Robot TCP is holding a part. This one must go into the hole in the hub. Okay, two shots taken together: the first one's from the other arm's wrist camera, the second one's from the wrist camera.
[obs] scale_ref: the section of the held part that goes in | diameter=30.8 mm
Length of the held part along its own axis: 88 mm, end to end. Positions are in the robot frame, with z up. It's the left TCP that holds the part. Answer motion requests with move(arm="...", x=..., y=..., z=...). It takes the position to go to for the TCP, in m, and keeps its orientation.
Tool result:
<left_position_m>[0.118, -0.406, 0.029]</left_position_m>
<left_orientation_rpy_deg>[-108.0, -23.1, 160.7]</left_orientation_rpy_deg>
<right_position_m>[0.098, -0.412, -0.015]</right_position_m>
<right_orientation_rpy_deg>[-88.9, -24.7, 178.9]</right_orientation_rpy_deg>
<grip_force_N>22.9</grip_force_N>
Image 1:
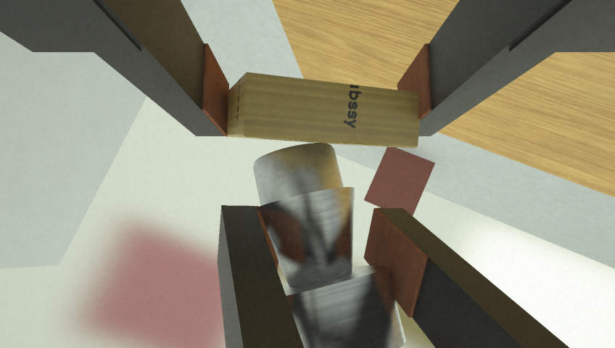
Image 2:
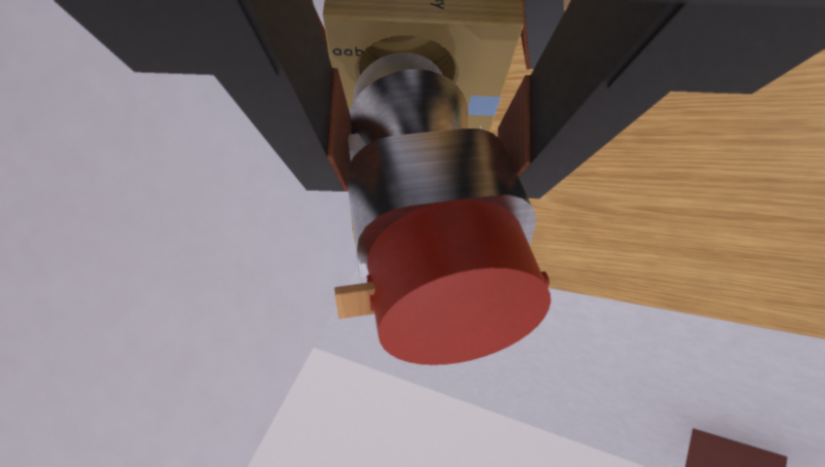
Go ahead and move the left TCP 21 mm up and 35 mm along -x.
move(arm="left", x=0.083, y=-0.406, z=0.050)
